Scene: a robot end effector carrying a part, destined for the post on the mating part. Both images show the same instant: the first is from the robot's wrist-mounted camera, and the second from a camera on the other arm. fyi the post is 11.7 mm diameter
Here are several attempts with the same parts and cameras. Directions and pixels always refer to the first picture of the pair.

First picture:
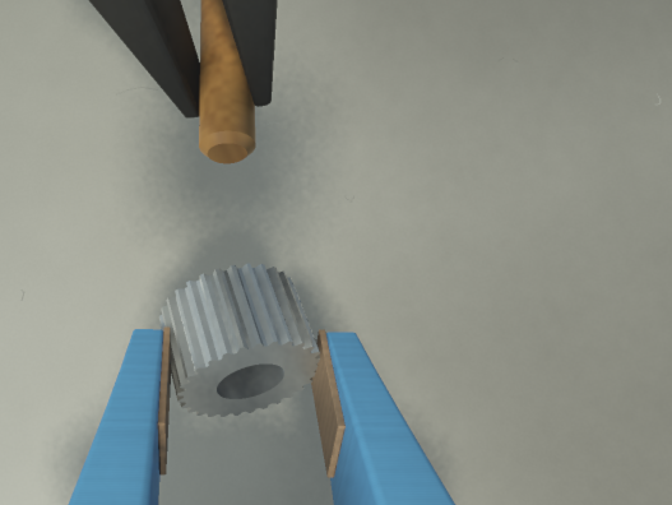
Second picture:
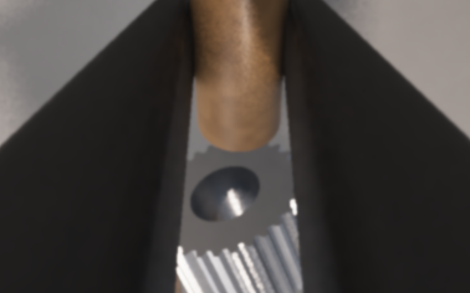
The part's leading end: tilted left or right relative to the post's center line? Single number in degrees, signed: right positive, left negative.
-14

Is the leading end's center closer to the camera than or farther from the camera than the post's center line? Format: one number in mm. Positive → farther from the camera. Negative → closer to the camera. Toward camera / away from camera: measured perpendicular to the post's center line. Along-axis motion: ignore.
9.4

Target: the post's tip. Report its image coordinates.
(227, 153)

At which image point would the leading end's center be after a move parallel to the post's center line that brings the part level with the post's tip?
(226, 175)

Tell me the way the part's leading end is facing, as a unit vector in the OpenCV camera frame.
[-0.22, -0.77, 0.60]

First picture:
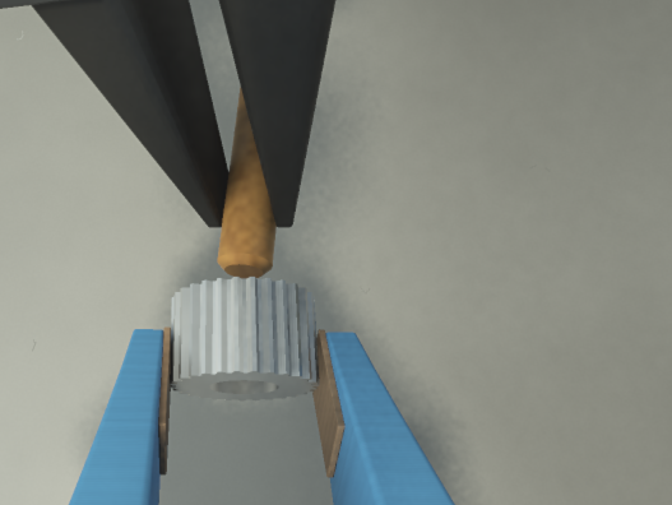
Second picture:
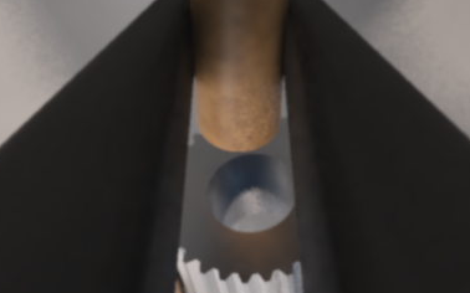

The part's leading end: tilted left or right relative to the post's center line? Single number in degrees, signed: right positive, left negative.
-7

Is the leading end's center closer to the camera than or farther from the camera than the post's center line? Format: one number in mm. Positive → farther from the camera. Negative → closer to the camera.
-5.5

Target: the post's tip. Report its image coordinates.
(243, 271)

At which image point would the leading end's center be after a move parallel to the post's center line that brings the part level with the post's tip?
(246, 262)

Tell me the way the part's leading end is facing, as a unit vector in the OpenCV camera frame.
[0.02, -0.92, 0.38]

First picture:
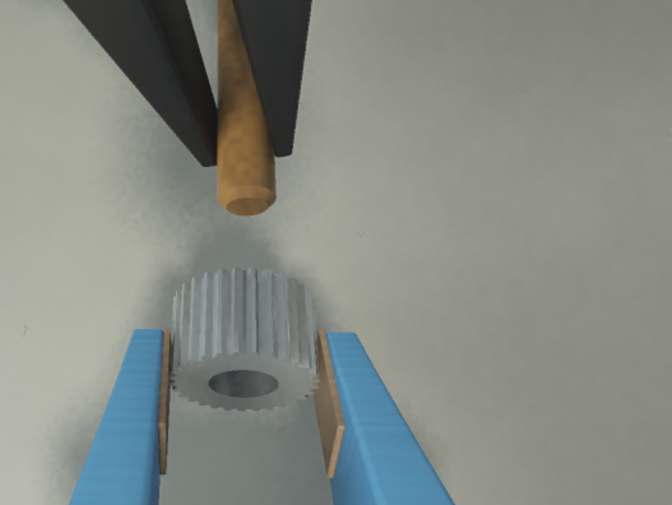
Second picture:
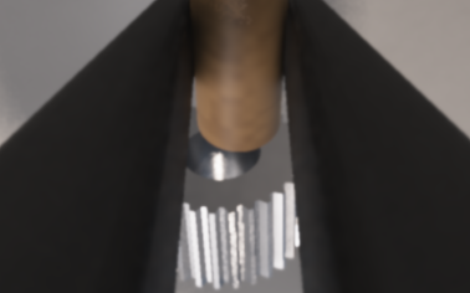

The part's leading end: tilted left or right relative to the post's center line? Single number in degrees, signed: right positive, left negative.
1

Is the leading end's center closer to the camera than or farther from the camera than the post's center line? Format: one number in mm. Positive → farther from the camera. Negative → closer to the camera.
9.0

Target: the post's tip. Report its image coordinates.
(246, 207)

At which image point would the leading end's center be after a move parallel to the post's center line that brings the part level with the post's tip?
(242, 226)

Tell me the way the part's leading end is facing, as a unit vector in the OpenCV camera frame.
[0.04, -0.83, 0.56]
